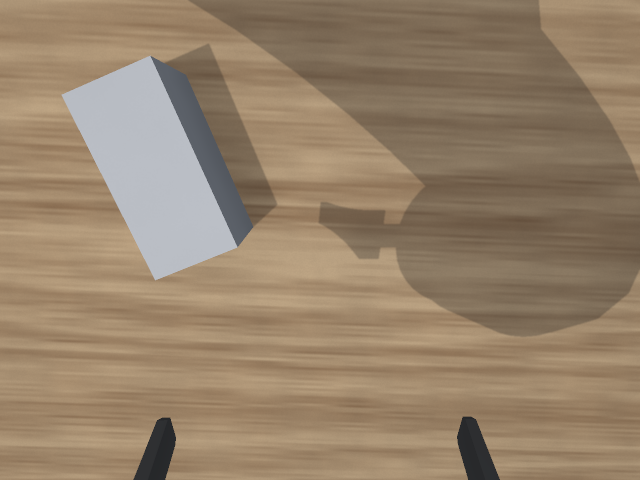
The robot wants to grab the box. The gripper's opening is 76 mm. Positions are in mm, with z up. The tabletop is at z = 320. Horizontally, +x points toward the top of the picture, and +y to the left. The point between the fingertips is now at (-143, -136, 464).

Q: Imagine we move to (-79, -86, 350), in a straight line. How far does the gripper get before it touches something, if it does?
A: About 112 mm

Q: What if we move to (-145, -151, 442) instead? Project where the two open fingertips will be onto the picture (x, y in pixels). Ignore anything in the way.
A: (242, 390) and (483, 389)

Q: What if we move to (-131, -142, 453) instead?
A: (203, 369) and (470, 368)

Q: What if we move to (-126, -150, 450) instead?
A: (230, 345) and (493, 344)

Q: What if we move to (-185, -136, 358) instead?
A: (244, 370) and (389, 370)

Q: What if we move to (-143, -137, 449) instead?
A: (192, 395) and (446, 394)

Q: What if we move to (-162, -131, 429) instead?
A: (193, 413) and (409, 413)

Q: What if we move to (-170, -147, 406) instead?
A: (249, 398) and (435, 397)
